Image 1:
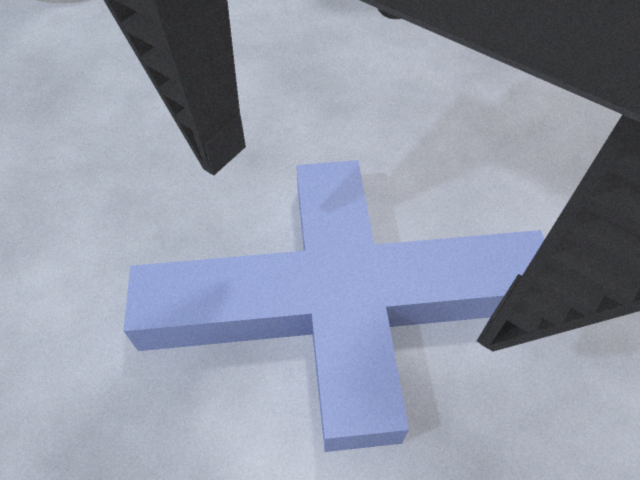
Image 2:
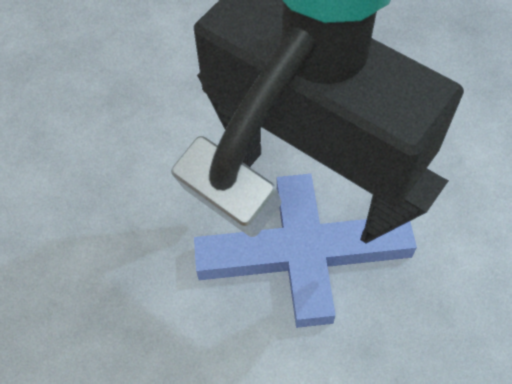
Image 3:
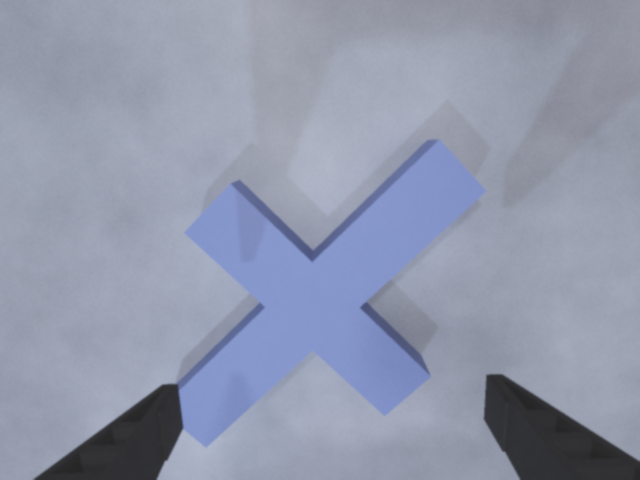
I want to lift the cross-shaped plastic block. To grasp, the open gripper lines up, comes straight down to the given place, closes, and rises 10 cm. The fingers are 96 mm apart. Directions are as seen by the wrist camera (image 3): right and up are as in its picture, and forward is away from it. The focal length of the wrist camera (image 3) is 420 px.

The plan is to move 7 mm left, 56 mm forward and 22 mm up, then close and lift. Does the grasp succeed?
Yes

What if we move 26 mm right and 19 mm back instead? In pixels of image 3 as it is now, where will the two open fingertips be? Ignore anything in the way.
(253, 433) and (609, 423)

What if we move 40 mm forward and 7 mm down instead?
(213, 384) and (446, 377)

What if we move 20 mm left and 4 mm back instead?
(113, 411) and (425, 402)

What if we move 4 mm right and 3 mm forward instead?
(195, 402) and (492, 393)
